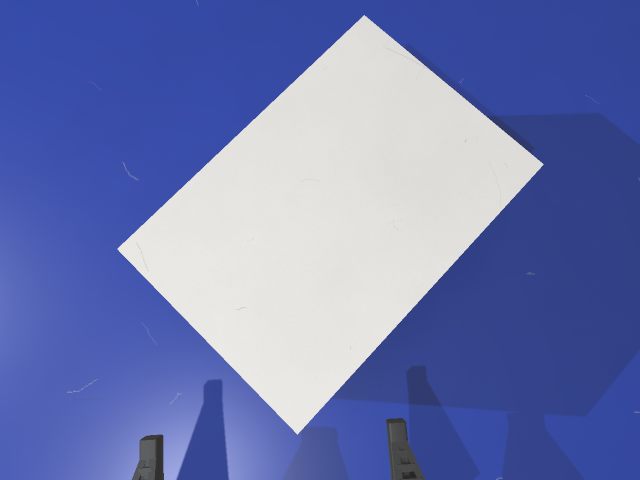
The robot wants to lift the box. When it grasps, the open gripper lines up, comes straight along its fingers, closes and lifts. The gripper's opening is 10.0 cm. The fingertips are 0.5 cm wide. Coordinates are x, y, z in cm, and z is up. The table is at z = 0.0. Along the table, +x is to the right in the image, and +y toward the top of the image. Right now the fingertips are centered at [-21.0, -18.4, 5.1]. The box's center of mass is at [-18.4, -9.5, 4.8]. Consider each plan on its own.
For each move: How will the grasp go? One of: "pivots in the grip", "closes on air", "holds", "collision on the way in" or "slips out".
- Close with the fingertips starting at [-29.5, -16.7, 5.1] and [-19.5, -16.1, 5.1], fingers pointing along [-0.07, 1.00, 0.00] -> collision on the way in
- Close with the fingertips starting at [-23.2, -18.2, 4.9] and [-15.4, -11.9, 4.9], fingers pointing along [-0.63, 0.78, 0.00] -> collision on the way in
